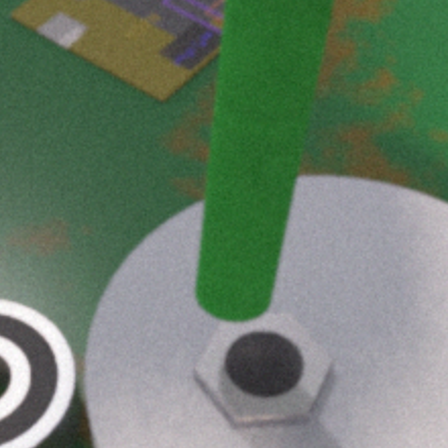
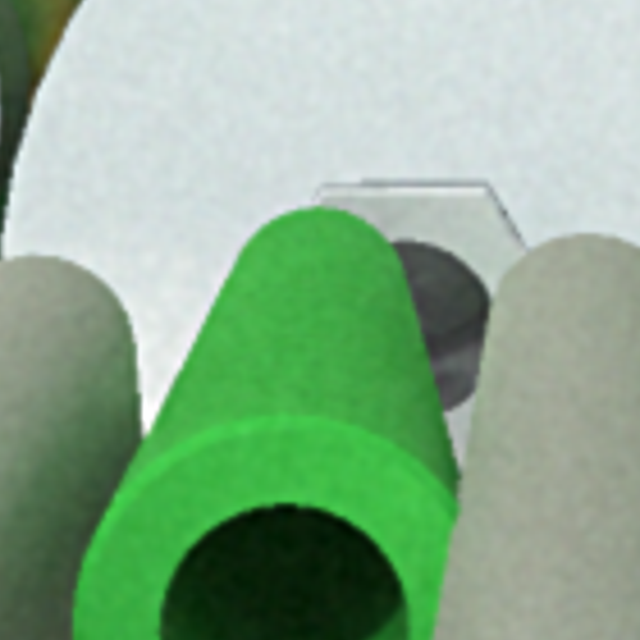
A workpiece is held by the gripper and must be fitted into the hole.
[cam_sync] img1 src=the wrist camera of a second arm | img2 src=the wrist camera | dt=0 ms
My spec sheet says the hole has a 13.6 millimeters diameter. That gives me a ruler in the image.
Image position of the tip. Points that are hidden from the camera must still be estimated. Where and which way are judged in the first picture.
(233, 294)
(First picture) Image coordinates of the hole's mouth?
(264, 363)
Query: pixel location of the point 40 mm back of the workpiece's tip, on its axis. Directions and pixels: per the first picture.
(270, 55)
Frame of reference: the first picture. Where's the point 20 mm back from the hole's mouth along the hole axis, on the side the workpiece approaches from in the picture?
(277, 289)
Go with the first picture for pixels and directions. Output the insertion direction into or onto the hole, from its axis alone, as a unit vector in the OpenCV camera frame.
[-0.03, 0.46, 0.88]
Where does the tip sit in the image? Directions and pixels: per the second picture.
(317, 296)
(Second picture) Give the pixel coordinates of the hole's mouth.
(405, 331)
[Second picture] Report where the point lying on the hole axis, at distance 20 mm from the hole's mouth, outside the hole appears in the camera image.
(393, 402)
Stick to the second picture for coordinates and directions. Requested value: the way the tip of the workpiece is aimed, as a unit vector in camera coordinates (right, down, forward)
[-0.04, 0.02, 1.00]
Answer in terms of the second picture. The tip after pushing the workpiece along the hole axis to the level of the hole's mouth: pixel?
(330, 259)
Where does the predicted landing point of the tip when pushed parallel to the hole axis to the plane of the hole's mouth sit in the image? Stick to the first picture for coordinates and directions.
(228, 339)
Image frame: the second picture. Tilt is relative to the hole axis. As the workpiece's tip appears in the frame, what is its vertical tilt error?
Tip tilted down
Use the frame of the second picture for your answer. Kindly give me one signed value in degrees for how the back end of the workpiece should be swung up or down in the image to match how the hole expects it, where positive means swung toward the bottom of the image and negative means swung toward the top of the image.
+7°
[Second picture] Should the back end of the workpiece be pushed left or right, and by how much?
Left, 4°
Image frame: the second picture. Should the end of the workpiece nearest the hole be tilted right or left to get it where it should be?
right
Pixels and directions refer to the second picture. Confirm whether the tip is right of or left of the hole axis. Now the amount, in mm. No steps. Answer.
Left, 5.5 mm
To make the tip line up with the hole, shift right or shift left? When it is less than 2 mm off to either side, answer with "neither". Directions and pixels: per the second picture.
Right
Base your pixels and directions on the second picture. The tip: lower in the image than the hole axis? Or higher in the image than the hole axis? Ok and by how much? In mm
Higher, 5.3 mm
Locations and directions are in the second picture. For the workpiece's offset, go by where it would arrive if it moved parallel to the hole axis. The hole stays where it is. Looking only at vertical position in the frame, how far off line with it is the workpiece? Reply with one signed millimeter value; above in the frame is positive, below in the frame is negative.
+5.3 mm
